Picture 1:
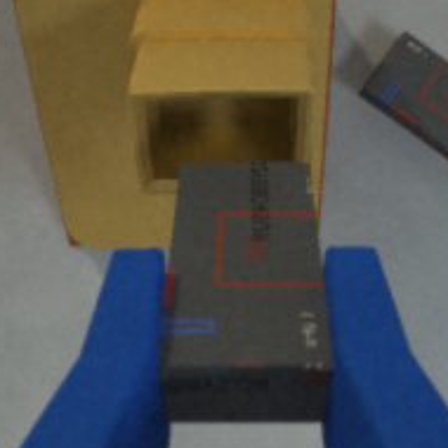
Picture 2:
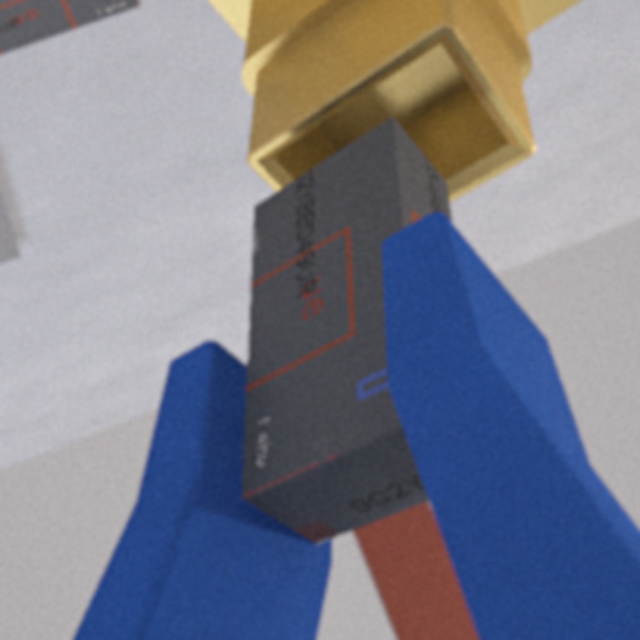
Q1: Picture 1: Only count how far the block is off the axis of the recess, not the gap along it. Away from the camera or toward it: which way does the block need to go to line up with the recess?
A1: toward

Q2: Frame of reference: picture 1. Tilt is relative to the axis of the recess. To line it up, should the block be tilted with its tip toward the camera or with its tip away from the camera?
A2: Tilt it 2° with its tip toward the camera.

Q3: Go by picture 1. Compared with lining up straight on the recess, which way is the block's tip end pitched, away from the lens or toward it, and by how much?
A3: Away from the lens, 2°

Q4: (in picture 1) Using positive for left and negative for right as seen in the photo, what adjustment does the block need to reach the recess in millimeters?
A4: +4.0 mm

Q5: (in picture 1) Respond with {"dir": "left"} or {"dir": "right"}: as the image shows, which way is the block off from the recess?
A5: {"dir": "right"}
